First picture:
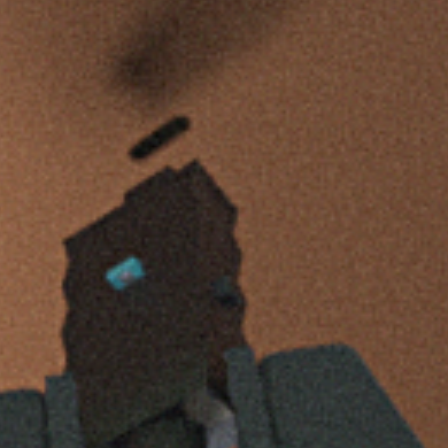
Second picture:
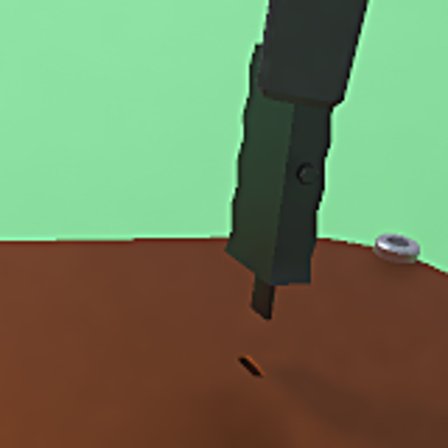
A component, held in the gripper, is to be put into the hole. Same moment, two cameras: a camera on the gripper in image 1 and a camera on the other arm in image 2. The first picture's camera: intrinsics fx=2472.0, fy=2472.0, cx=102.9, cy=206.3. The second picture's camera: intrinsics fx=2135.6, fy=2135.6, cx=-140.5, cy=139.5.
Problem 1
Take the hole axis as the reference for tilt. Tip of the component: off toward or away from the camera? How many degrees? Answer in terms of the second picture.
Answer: Toward, 5°

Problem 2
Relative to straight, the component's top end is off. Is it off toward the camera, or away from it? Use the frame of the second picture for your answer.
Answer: away

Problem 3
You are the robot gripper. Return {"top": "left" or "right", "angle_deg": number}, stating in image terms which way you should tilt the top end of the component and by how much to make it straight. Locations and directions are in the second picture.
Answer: {"top": "right", "angle_deg": 4}

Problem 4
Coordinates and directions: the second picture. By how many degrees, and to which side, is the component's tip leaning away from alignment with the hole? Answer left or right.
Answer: 4 degrees, right

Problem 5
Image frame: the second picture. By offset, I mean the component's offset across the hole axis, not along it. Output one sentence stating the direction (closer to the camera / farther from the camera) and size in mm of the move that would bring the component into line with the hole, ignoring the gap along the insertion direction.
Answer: Move it 1 mm closer to the camera.

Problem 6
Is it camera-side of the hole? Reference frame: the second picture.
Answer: No.

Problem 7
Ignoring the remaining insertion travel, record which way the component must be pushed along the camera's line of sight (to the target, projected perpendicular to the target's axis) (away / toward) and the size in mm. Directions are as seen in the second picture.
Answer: Toward, 1 mm
